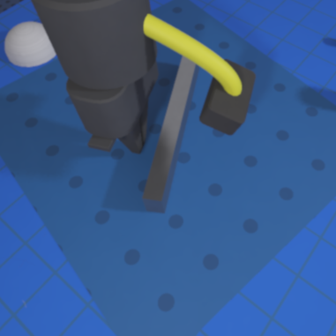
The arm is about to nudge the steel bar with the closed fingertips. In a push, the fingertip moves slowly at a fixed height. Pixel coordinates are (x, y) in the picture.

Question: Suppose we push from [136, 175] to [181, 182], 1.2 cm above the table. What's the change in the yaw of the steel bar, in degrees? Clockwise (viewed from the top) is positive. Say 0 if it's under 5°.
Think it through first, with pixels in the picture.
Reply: In the picture, it goes mostly right.
The center of mass is at [175, 123].
The push's line passes below the center of mass.
Pushing right, below the center of mass, turns it counterclockwise.
Answer: -19
